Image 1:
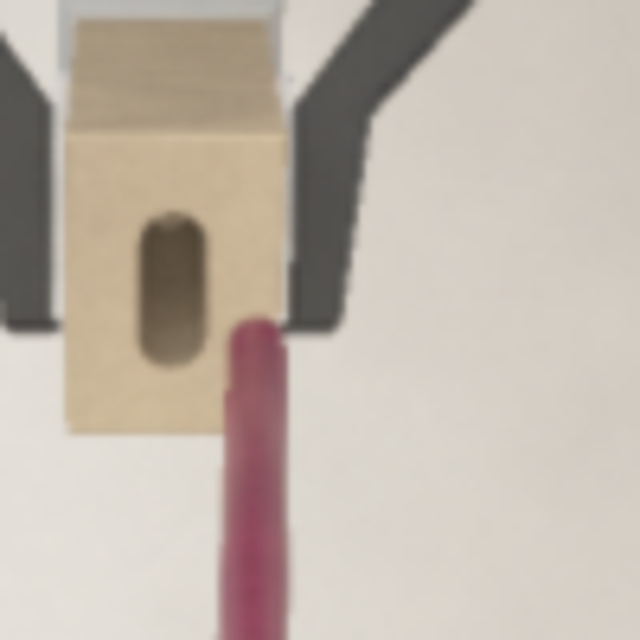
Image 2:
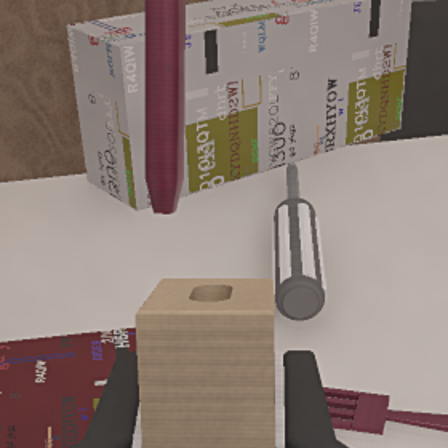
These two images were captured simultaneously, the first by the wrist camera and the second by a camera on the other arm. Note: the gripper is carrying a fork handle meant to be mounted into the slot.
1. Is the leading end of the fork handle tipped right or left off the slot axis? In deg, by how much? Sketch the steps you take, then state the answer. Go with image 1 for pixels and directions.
Leading end at (255, 370)
30 mm back along its center line: (252, 557)
If it were straight, that would be at (276, 550)
The difference has a component of 23.8 px left
At about 17.44 px/mm, that's 23.8 / 17.44 = 1.4 mm
Its rear end leans asin(1.4 / 30) = 3° that way, so its leading end points right
Answer: 3° right
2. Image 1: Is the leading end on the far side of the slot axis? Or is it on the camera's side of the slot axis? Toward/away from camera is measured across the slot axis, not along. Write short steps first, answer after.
Image 1: leading end at (255, 370), slot at (172, 292)
Image 2: leading end at (165, 212), slot at (211, 292)
Let g be the gap along the axis, d the offset away from image 1's camera, and s the offset to the right in image 1
s ≈ 5.3 mm
In image 1 it looks 5.4 mm out along the axis: 0.31 g + 0.95 d - 0.05 s = 5.4
In image 2 it looks 9.9 mm out along the axis: 0.98 g + 0.18 d = 9.9
Solving: g = 9.6 mm, d = 2.8 mm
Answer: far side
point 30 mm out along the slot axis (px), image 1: (178, 450)
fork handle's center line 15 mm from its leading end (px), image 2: (165, 81)
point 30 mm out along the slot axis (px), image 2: (204, 29)
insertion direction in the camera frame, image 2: [0.00, 0.96, 0.29]
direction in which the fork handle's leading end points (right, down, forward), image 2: [-0.04, 0.96, 0.27]
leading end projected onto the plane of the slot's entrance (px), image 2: (168, 289)
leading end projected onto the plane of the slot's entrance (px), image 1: (250, 323)
